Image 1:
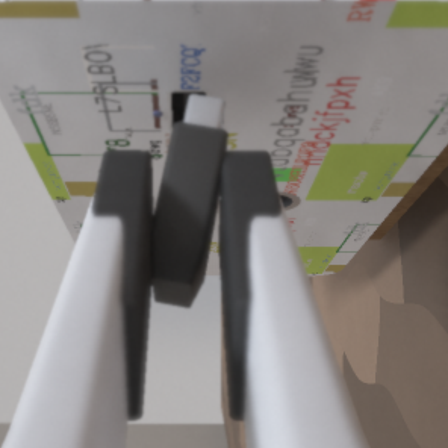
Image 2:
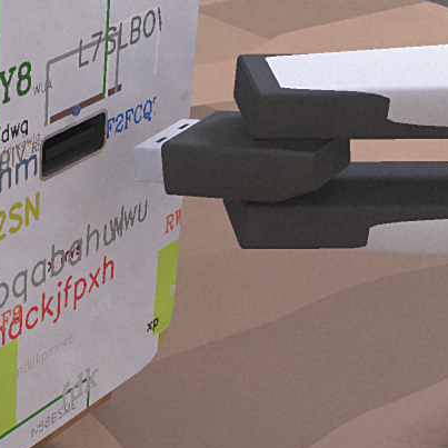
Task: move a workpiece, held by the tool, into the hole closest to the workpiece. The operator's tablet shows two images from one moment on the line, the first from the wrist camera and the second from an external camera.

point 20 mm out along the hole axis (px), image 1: (188, 204)
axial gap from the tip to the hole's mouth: 9 mm
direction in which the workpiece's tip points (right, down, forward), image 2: [-0.79, -0.16, 0.59]
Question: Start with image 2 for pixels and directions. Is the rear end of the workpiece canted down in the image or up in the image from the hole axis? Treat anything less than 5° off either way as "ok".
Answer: up
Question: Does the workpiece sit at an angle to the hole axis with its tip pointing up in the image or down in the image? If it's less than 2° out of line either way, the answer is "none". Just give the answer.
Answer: down
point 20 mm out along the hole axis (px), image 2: (170, 172)
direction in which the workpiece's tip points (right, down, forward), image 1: [0.18, -0.91, 0.38]
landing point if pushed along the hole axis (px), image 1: (205, 79)
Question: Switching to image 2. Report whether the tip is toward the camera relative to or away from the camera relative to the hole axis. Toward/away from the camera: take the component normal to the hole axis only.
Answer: away
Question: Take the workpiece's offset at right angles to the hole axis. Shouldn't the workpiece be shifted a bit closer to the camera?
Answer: Yes
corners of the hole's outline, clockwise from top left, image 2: (42, 141), (105, 110), (103, 147), (41, 179)
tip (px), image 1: (206, 122)
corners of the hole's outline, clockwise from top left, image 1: (170, 91), (206, 91), (204, 132), (172, 132)
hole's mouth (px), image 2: (74, 144)
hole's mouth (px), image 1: (188, 113)
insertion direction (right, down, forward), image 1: [0.00, -0.94, 0.33]
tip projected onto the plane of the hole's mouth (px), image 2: (118, 138)
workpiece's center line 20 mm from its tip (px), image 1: (186, 221)
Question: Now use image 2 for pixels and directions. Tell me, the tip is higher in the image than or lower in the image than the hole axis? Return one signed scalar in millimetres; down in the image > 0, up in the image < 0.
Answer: -3
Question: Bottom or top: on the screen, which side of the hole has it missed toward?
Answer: top
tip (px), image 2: (159, 150)
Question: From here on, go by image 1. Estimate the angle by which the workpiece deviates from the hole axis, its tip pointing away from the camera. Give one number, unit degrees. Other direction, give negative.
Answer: 4
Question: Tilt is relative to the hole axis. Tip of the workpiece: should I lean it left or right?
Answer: Left.
